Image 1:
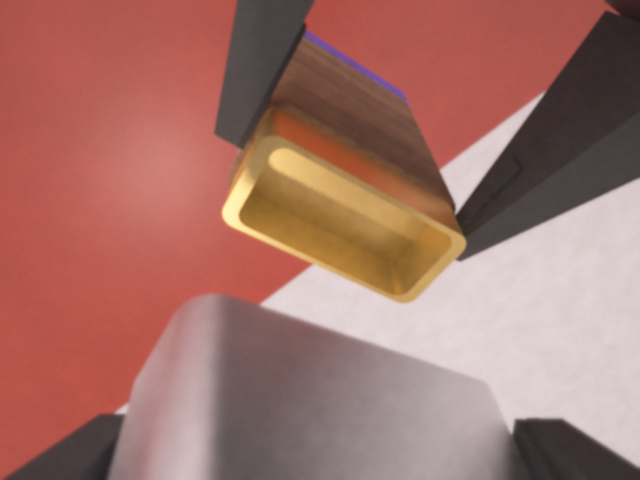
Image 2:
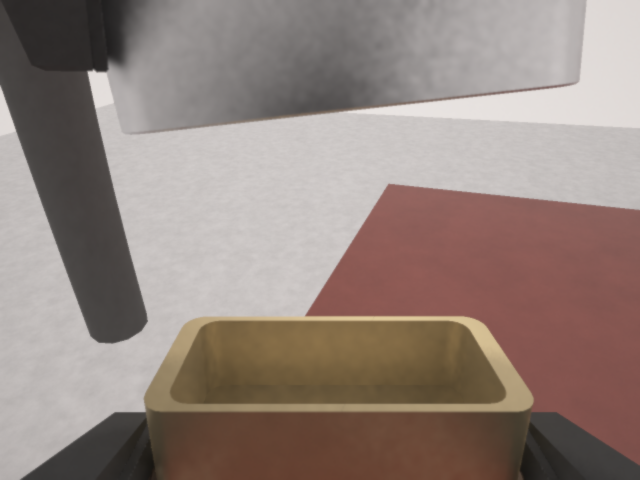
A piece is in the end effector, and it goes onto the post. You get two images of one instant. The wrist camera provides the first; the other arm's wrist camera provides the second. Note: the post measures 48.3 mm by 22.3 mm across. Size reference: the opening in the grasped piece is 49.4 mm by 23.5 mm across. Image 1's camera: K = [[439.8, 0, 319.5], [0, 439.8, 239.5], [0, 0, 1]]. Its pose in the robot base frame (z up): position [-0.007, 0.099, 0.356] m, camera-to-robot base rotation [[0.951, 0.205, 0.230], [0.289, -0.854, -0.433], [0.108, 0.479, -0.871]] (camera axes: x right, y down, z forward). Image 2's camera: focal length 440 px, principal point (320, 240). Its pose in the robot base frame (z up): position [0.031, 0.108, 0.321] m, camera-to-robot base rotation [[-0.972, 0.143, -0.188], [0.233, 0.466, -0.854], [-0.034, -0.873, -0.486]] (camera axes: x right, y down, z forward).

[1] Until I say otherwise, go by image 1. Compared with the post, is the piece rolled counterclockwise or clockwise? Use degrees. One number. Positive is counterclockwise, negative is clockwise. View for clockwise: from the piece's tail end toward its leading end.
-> -1
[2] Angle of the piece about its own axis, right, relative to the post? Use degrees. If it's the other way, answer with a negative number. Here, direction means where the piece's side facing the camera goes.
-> 1
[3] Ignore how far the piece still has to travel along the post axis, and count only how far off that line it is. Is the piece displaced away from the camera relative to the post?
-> Yes
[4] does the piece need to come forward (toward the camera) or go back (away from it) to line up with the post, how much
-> forward, 7 mm
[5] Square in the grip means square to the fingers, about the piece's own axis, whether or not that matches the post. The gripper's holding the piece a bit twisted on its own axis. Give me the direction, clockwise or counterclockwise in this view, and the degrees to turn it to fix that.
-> Counterclockwise, 31°
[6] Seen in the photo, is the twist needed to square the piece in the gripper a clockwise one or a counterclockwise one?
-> It's a counterclockwise twist.
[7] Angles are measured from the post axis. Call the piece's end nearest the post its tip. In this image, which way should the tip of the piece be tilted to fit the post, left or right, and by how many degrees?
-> Right, 5 degrees
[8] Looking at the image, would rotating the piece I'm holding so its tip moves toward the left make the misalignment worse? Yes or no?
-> Yes
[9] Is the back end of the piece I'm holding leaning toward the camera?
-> No.
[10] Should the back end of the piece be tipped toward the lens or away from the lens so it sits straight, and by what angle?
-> Toward the lens, 3°
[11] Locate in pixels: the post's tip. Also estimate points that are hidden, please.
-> (347, 230)
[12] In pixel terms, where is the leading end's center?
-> (324, 392)
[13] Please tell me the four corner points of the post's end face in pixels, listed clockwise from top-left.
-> (266, 128), (472, 241), (407, 307), (217, 219)
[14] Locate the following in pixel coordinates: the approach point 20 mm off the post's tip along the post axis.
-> (352, 297)
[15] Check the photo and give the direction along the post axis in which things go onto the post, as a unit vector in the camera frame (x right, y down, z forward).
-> [0.00, -0.58, 0.81]
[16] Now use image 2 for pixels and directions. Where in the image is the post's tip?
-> (336, 355)
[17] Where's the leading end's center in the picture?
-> (341, 104)
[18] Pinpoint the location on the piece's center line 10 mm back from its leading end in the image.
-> (334, 22)
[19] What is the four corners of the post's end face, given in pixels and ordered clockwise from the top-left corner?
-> (188, 316), (479, 316), (543, 411), (134, 411)
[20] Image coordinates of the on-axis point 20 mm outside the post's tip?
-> (338, 221)
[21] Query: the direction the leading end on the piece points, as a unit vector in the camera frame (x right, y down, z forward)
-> [0.11, 0.93, 0.34]
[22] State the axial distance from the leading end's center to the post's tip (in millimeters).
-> 34 mm
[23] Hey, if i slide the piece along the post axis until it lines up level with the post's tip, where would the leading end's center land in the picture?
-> (338, 324)
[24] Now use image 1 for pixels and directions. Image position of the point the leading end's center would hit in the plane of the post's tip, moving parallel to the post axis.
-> (323, 257)
